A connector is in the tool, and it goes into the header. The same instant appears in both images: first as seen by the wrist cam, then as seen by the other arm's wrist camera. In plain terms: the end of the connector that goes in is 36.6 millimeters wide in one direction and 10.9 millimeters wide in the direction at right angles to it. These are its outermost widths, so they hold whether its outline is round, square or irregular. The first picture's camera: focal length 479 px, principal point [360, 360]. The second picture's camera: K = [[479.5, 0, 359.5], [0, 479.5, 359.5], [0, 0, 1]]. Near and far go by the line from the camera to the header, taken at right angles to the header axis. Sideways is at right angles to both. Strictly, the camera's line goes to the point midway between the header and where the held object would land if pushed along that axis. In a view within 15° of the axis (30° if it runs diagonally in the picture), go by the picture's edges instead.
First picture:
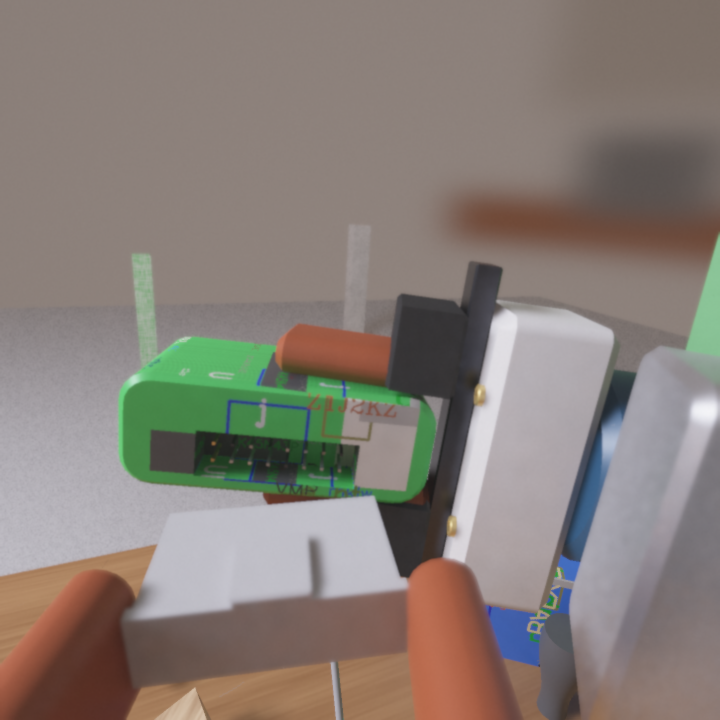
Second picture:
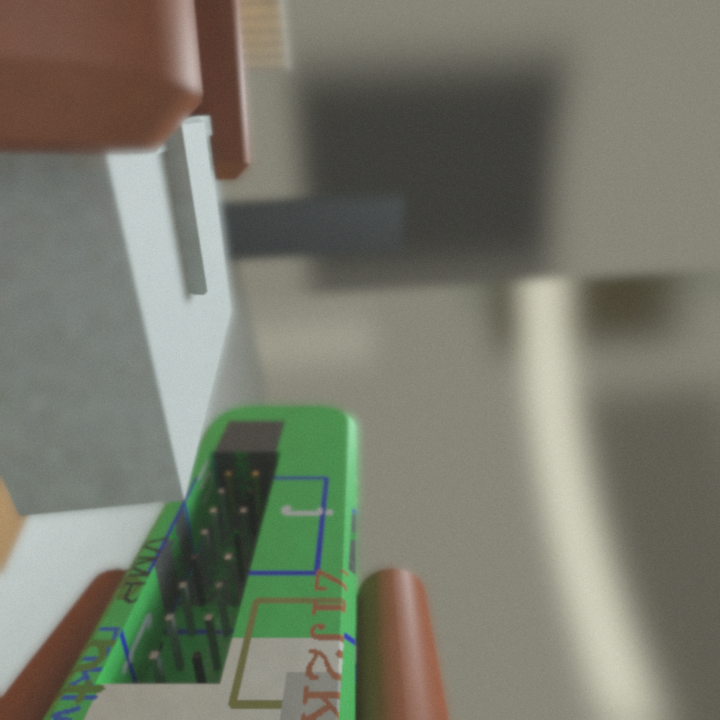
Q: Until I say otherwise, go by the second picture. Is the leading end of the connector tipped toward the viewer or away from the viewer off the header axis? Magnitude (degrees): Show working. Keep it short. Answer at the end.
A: If it were straight, the connector would be seen about 66° from end-on
It's seen about 62° from end-on
Its rear end leans 66 - 62 = 4° toward the viewer, so its leading end points away from the viewer
Answer: 4° away
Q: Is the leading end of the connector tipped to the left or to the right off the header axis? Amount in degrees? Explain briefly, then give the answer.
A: Leading end at [162, 381]
20 mm back along its center line: [116, 175]
If it were straight, that would be at [124, 174]
The difference has a component of 7.5 px to the left
At about 12.86 px/mm, that's 7.5 / 12.86 = 0.6 mm
Its rear end leans asin(0.6 / 20) = 2° that way, so its leading end points to the right
Answer: 2° right
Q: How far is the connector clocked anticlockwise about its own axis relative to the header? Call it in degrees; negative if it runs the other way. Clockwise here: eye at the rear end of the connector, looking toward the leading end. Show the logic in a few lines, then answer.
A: Across its leading end, its midline runs from [106, 385] to [216, 377]
Matched to the header, that would run from [109, 381] to [215, 381]
So it's rolled about 8° anticlockwise
Answer: 8
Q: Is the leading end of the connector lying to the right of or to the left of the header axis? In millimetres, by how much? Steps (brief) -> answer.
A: Leading end at [162, 381], header at [214, 535]
Gap along the axis ≈ 22.6 mm
Pushed straight in, it lands at [192, 548]
Its miss has a component of 24.0 px to the left
Scale that way ≈ 8.68 px/mm
Offset = 24.0 / 8.68 = 2.8 mm
Answer: 2.8 mm left
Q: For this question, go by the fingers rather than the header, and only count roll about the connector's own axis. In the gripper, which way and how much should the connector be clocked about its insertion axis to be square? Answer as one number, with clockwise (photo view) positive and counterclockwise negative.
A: -2°
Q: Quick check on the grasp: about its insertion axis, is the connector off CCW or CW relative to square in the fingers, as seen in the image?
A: CW
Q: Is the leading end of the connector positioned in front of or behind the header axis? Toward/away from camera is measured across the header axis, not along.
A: in front
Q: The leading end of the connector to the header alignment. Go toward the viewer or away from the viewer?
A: away
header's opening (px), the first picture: [277, 460]
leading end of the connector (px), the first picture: [276, 529]
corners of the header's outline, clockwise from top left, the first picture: [195, 430], [360, 445], [353, 488], [193, 475]
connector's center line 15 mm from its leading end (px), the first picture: [274, 588]
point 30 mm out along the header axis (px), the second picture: [179, 306]
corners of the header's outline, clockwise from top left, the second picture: [211, 451], [281, 451], [220, 684], [95, 684]
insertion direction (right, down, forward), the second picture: [0.00, 0.92, 0.40]
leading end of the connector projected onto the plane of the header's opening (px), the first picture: [285, 469]
